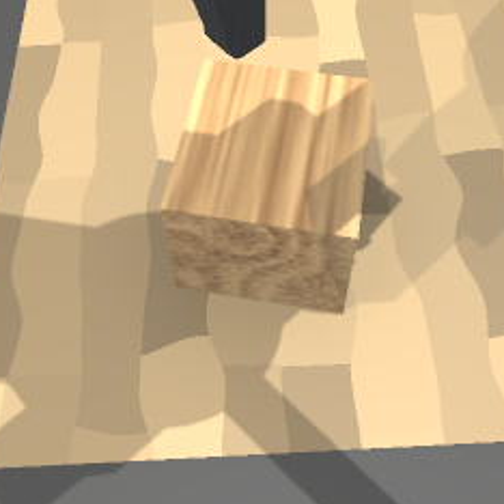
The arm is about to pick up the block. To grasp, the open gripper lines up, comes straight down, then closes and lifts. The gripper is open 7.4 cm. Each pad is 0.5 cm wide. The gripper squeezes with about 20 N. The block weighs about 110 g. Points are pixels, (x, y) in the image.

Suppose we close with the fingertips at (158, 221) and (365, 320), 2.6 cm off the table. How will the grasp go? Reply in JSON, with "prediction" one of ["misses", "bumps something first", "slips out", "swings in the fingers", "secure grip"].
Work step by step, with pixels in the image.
Way in: clear.
The fingers overlap it by 2.6 cm from their tips.
They meet a corner or a slope.
That's too steep for friction to hold.
Answer: {"prediction": "slips out"}
